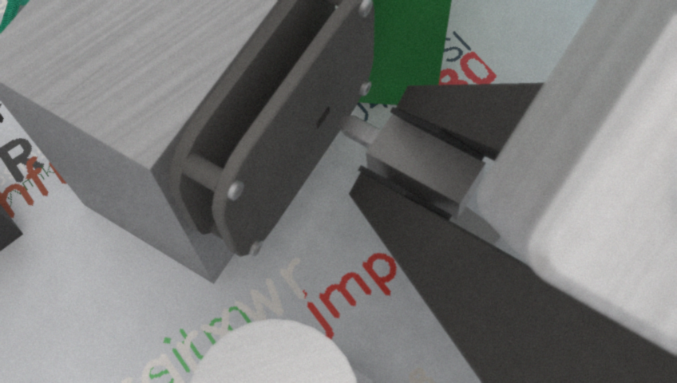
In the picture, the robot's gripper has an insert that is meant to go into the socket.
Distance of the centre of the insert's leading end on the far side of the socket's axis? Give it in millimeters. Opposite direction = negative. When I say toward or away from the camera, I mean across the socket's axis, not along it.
4.2

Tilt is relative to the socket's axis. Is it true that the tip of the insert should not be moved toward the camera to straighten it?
No

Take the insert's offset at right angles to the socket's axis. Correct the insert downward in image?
Yes

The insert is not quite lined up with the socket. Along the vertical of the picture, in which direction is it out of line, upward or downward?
Upward

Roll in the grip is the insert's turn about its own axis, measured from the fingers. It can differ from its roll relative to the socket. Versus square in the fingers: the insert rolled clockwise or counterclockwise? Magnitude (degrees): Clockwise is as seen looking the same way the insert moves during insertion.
Clockwise, 21°

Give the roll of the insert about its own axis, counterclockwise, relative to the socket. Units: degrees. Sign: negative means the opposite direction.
0

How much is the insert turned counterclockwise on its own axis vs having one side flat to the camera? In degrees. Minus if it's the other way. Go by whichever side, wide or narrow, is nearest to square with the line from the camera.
-23

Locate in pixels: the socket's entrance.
[323, 117]

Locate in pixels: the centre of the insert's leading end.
[340, 120]

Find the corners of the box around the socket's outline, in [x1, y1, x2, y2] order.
[316, 104, 329, 130]

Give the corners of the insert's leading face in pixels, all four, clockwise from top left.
[343, 115], [343, 118], [338, 126], [337, 123]

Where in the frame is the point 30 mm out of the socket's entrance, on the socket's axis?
[430, 175]

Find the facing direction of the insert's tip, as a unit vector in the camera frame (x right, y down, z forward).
[-0.84, -0.48, 0.26]

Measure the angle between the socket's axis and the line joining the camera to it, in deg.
74°

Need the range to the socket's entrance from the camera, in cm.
21.5 cm

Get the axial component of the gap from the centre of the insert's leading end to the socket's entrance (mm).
3.2 mm

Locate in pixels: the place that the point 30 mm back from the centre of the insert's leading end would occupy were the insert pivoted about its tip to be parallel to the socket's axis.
[447, 177]

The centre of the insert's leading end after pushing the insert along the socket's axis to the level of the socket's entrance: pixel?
[330, 114]
